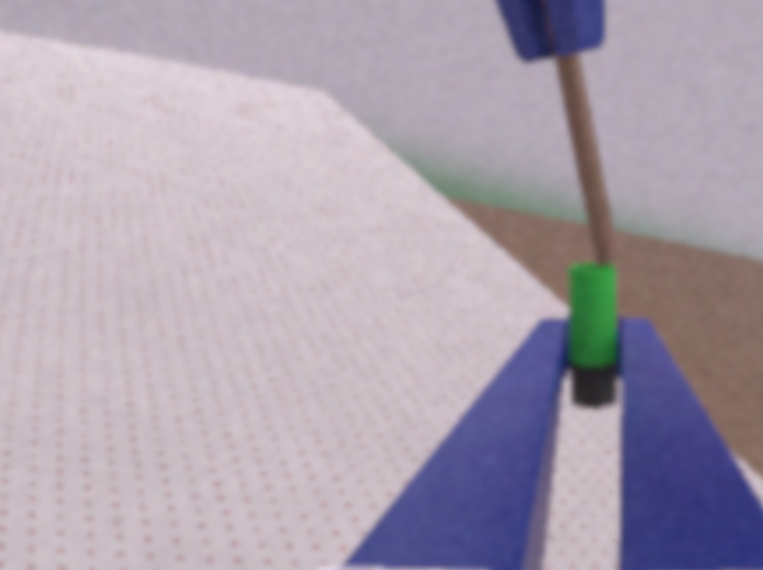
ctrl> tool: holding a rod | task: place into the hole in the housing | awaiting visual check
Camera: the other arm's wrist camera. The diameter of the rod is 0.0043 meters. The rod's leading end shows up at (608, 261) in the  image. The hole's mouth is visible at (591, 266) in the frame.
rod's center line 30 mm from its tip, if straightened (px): (606, 82)
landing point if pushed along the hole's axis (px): (608, 267)
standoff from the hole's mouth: 1.0 mm
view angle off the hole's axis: 79 degrees
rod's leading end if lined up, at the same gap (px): (591, 261)
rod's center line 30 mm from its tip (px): (572, 86)
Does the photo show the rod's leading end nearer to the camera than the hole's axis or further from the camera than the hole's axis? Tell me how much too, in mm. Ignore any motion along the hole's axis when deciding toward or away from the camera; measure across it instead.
Can't tell exactly from this view: probably between 13.0 mm nearer and 1.0 mm further. A closer look or another angle would help.
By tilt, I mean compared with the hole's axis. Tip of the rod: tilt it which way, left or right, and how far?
11° to the left
